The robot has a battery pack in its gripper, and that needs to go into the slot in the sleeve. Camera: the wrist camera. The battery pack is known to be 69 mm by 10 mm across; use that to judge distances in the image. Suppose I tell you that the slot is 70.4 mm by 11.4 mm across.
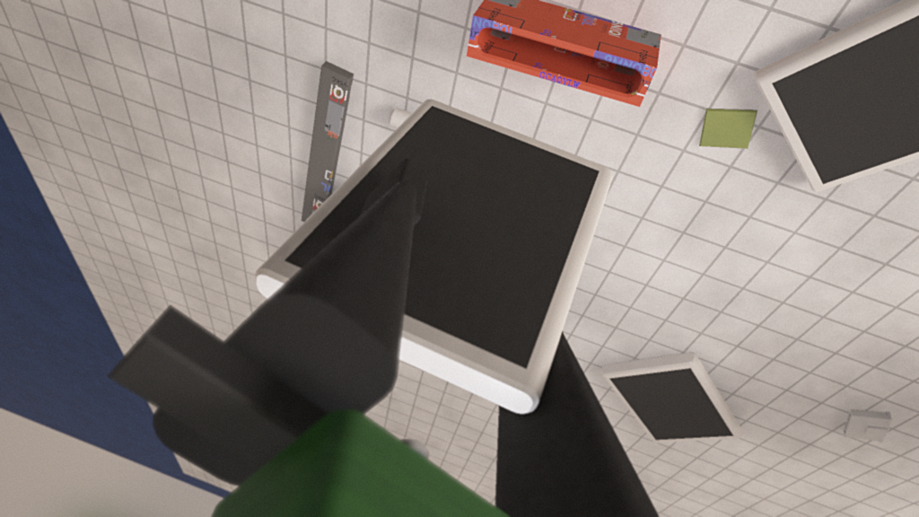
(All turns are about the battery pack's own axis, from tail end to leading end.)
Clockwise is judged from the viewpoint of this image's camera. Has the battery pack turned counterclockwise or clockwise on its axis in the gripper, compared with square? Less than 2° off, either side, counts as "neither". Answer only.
counterclockwise
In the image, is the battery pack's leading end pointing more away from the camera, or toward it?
away
